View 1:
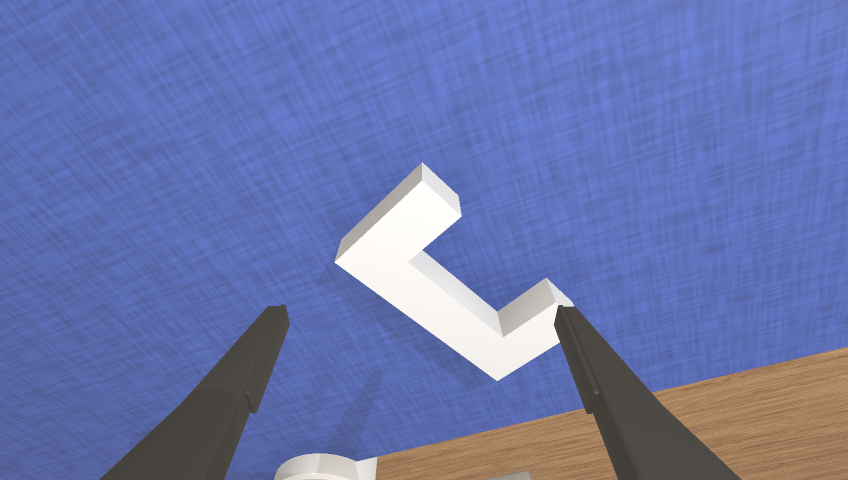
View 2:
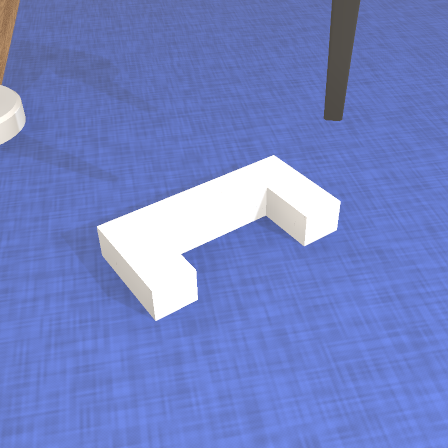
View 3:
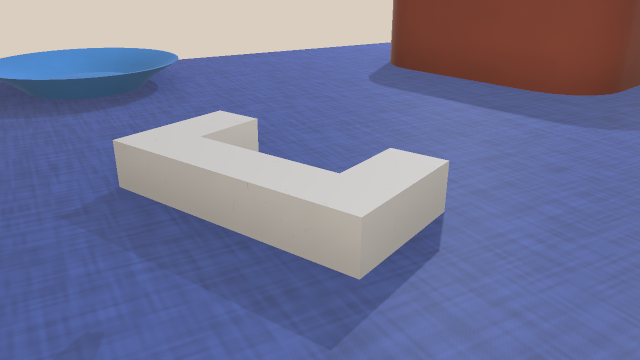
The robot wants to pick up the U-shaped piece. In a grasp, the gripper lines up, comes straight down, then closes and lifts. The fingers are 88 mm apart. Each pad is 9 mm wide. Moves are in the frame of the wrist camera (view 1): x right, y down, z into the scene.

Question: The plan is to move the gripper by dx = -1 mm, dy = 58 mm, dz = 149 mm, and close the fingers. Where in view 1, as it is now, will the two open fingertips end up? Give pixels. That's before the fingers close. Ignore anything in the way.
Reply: (356, 362) and (486, 362)

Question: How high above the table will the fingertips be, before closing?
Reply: 11 mm

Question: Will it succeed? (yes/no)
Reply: no

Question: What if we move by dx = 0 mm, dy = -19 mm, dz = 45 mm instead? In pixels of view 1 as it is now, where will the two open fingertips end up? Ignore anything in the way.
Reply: (321, 252) and (523, 253)

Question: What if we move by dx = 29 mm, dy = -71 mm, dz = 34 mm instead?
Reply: (386, 125) and (601, 126)

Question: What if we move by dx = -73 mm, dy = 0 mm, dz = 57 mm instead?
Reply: (169, 292) and (359, 293)

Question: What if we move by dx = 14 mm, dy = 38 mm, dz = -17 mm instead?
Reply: (318, 456) and (623, 456)

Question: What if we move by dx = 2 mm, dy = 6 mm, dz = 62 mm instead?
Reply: (333, 305) and (518, 305)

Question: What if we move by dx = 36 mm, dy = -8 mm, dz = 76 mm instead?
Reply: (407, 271) and (580, 272)
